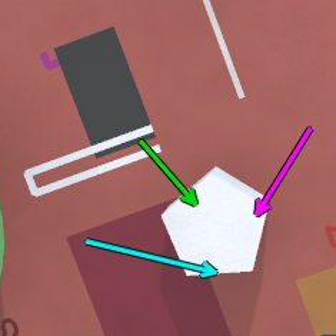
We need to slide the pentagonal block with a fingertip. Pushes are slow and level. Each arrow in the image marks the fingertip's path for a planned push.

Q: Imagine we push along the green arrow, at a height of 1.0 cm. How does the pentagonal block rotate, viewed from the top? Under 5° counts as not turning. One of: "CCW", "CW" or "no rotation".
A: no rotation
